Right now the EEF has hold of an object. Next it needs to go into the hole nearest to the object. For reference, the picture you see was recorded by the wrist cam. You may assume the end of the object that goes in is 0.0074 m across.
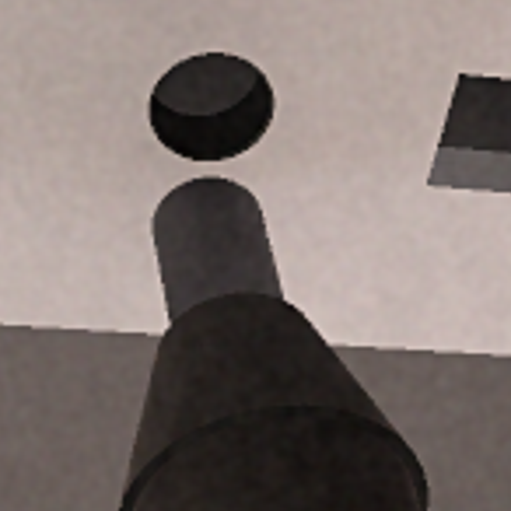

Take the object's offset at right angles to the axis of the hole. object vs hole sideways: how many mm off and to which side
1.9 mm, left
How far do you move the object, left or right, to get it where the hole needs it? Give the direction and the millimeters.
1.9 mm right
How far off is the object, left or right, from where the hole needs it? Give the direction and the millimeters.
1.9 mm left
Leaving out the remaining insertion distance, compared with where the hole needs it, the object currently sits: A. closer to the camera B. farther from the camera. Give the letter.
B
